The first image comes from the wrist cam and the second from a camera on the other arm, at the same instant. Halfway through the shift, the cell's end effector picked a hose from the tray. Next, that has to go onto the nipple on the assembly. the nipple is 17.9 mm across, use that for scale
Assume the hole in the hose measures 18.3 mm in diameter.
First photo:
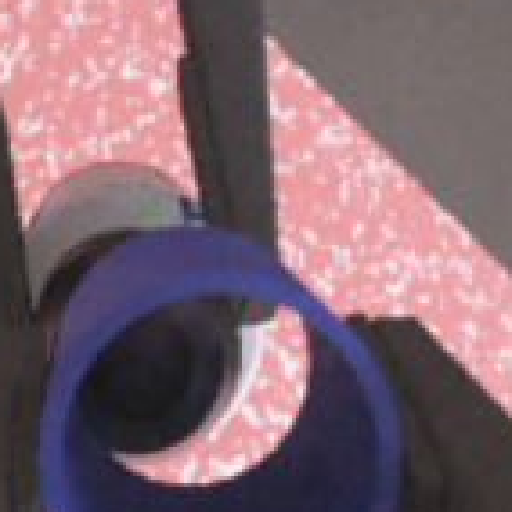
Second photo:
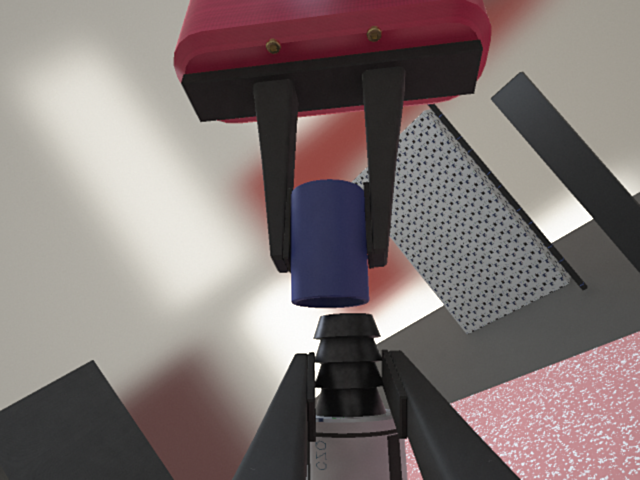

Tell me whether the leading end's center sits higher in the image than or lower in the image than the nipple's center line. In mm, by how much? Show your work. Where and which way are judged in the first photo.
Leading end at (190, 361), nipple at (136, 364)
Gap along the axis ≈ 3.5 mm
Pushed straight on, it lands at (187, 354)
Its miss has a component of 10.4 px toward the top of the picture
Scale that way ≈ 13.01 px/mm
Offset = 10.4 / 13.01 = 0.8 mm
Answer: Higher, 0.8 mm

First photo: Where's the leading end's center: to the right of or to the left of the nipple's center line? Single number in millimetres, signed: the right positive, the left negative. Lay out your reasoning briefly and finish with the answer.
Leading end at (190, 361), nipple at (136, 364)
Gap along the axis ≈ 3.5 mm
Pushed straight on, it lands at (187, 354)
Its miss has a component of 50.4 px to the right
Scale that way ≈ 12.61 px/mm
Offset = 50.4 / 12.61 = 4.0 mm
Answer: 4.0

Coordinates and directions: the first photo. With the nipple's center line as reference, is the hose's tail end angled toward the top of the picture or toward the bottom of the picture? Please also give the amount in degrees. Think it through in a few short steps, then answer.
Leading end at (190, 361)
30 mm back along its center line: (218, 452)
If it were straight, that would be at (223, 444)
The difference has a component of 8.1 px toward the bottom of the picture
At about 17.98 px/mm, that's 8.1 / 17.98 = 0.5 mm
Its tail end leans asin(0.5 / 30) = 1° that way, so its leading end points toward the top of the picture
Answer: Down, 1°

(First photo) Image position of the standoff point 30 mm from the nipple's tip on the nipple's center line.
(151, 446)

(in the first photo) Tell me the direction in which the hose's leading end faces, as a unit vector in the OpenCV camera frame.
[-0.03, 0.12, 0.99]

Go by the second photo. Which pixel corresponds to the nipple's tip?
(346, 316)

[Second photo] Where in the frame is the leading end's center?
(330, 303)

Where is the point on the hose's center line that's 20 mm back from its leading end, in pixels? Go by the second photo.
(328, 231)

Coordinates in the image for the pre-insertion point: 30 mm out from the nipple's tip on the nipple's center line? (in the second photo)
(341, 209)

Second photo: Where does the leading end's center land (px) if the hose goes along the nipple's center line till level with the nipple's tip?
(330, 316)

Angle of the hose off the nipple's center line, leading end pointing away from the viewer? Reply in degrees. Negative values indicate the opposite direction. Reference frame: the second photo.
-1

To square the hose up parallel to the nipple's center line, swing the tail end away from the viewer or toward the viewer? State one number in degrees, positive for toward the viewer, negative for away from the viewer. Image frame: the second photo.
1
